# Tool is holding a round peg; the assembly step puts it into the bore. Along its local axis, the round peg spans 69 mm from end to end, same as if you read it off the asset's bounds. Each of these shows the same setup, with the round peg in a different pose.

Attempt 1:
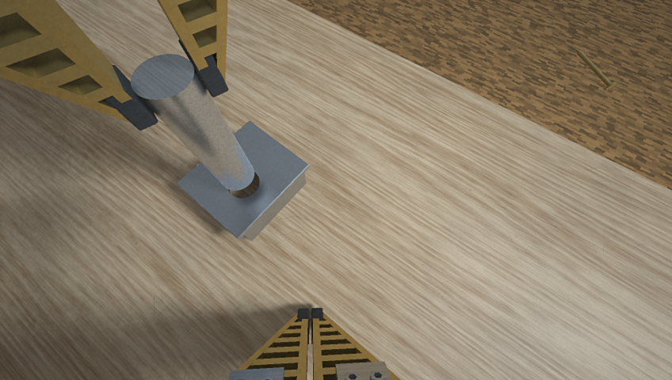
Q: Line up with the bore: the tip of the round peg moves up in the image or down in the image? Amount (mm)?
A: 0.0 mm
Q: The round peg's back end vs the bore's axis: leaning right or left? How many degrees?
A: 0°
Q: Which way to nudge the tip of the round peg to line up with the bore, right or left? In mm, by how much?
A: 0.0 mm

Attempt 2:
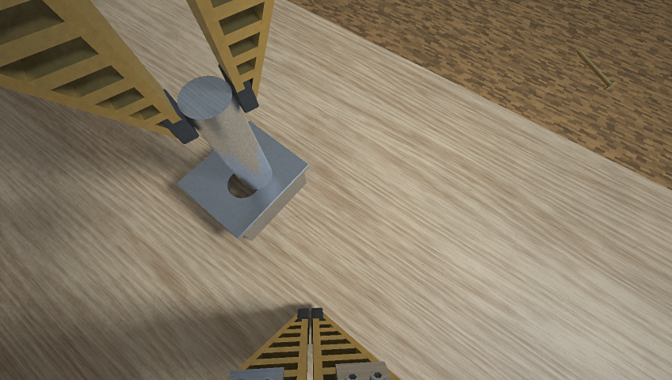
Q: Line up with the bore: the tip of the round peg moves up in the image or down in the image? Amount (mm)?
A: down, 5.4 mm
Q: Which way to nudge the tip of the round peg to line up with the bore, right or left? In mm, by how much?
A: left, 7.2 mm

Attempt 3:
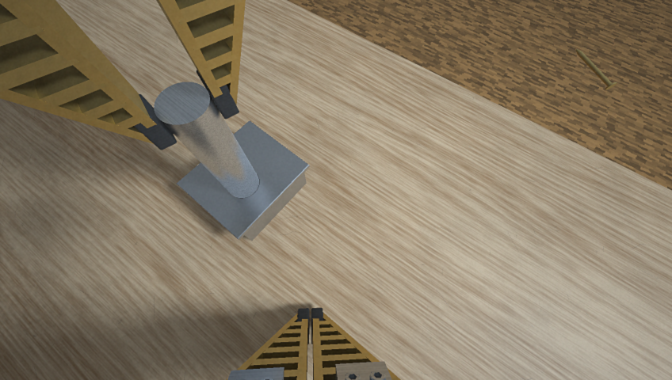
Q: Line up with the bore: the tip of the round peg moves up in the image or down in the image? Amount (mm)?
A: up, 0.1 mm
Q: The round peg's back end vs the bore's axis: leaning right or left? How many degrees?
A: 0°
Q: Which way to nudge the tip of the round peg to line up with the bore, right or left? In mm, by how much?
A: right, 0.1 mm
